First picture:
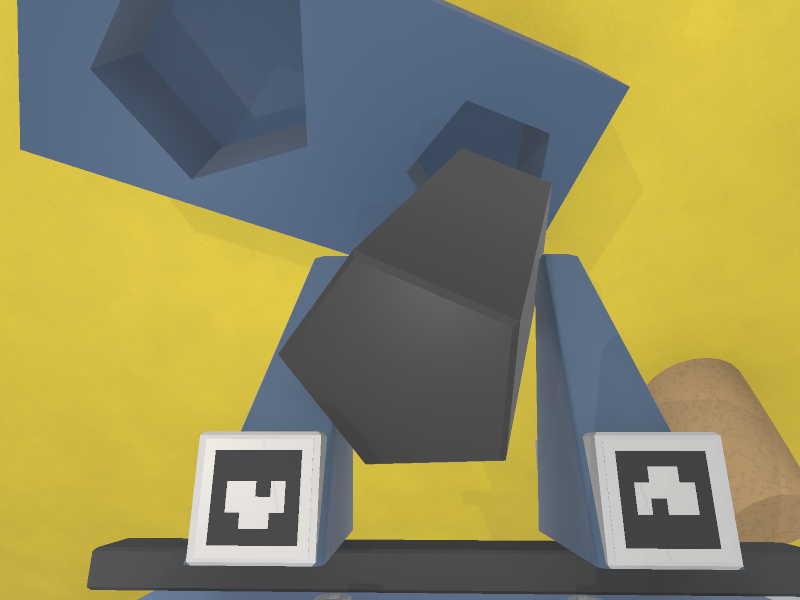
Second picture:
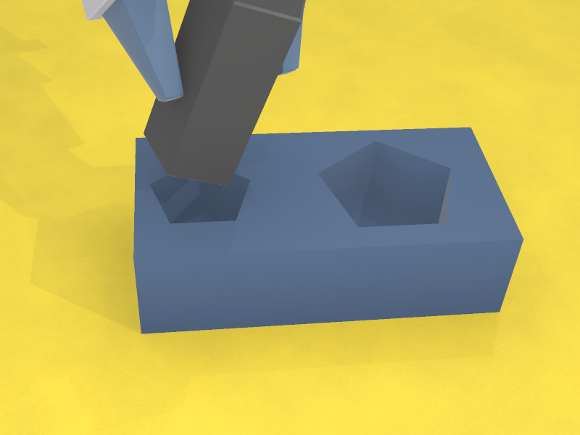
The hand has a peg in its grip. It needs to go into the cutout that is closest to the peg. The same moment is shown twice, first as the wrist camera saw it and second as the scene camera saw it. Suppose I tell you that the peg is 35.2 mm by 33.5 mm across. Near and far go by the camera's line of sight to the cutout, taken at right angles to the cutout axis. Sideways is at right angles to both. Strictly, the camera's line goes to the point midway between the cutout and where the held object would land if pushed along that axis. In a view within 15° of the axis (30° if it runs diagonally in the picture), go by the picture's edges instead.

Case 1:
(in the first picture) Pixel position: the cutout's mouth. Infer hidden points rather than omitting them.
[481, 175]
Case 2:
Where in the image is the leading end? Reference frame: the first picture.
[483, 222]
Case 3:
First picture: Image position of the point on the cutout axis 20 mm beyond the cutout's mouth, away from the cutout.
[493, 207]
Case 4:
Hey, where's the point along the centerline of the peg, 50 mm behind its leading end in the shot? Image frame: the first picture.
[430, 319]
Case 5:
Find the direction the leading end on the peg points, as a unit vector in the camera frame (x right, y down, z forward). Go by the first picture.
[0.31, -0.43, 0.85]
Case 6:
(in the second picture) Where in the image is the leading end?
[192, 154]
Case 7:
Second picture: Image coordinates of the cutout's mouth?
[201, 192]
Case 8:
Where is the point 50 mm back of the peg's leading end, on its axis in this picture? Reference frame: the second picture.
[241, 33]
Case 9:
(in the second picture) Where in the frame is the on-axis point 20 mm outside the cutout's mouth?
[200, 147]
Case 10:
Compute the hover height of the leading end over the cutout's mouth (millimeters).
11 mm
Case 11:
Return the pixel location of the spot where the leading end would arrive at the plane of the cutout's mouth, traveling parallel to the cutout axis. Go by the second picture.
[193, 179]
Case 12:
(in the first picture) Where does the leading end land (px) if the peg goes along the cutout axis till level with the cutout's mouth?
[476, 204]
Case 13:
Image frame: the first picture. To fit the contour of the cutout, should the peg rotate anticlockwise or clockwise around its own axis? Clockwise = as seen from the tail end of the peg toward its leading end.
clockwise
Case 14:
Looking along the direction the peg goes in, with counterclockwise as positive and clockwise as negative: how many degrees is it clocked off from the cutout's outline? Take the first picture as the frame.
4°
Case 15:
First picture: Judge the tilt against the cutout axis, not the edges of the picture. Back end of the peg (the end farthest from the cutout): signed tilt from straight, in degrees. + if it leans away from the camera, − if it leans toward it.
-13°
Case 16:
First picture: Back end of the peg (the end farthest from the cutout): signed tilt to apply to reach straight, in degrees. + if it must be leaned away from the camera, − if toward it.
13°
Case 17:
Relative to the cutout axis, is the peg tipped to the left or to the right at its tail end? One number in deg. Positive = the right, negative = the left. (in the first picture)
-14
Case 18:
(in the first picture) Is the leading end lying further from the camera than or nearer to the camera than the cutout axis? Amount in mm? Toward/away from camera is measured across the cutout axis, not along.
further, 7 mm
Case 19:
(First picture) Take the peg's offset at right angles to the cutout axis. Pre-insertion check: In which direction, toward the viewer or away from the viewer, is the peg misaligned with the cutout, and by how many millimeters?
Away from the viewer, 7 mm
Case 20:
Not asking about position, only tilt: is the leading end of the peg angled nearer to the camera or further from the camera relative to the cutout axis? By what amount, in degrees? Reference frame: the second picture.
nearer, 1 degree
